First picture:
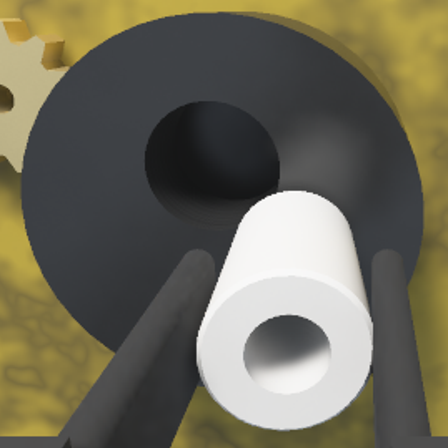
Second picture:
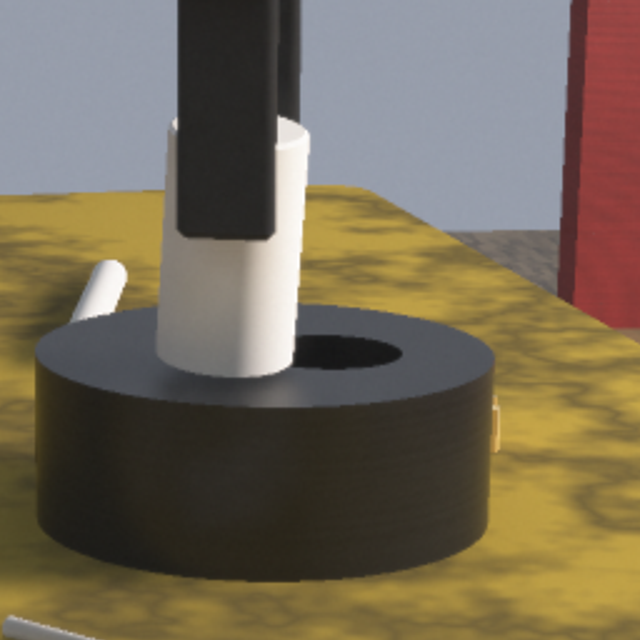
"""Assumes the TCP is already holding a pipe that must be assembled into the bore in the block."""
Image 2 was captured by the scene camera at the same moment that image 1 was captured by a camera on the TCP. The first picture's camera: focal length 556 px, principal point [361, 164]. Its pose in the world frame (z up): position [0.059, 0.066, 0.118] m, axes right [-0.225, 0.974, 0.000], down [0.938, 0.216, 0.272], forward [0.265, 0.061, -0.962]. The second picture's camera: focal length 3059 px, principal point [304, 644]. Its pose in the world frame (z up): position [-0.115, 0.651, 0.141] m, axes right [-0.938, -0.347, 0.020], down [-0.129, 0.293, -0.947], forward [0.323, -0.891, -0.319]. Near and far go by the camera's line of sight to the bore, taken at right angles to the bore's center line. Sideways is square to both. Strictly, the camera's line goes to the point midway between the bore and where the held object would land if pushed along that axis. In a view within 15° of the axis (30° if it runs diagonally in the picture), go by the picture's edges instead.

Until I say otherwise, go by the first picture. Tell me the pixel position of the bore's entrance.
[212, 167]

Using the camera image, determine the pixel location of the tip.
[294, 247]

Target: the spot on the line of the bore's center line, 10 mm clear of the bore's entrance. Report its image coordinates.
[201, 180]

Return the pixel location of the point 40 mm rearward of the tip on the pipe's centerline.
[289, 327]

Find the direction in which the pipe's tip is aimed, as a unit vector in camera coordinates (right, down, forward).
[-0.09, -0.21, 0.97]

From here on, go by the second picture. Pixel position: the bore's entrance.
[327, 351]

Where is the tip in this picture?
[224, 353]

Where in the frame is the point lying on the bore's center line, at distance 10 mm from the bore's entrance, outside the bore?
[328, 306]

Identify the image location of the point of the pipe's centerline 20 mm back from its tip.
[230, 263]

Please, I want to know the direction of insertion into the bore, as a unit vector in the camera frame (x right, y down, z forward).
[-0.02, 0.95, 0.32]

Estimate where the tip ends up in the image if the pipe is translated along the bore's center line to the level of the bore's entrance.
[224, 368]

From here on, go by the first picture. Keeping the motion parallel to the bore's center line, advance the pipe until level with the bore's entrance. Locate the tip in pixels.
[296, 242]

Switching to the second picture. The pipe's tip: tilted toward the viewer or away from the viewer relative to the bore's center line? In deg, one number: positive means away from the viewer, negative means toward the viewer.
6

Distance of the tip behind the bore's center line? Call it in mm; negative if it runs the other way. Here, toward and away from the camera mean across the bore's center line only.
-17

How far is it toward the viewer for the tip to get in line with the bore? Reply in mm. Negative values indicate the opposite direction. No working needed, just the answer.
-17

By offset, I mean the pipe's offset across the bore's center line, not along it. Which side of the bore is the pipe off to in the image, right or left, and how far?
Left, 22 mm

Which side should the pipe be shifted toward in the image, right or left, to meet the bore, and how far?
Right, 22 mm

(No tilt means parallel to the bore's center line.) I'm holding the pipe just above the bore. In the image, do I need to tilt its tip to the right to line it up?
Yes

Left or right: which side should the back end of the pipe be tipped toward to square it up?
Left

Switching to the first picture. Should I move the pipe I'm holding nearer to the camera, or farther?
I should move it nearer.

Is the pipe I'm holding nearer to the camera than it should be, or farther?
It's farther than it should be.
